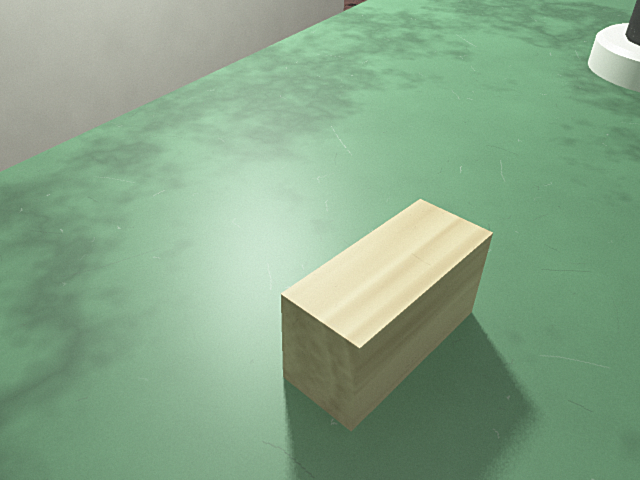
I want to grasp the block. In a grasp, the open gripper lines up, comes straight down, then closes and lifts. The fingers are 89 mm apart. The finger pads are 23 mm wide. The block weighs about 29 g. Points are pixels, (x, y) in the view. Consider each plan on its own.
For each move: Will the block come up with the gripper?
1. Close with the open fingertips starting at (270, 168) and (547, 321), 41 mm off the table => No.
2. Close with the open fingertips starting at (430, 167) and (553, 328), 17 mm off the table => No.
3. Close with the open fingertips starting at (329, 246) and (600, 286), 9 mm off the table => No.
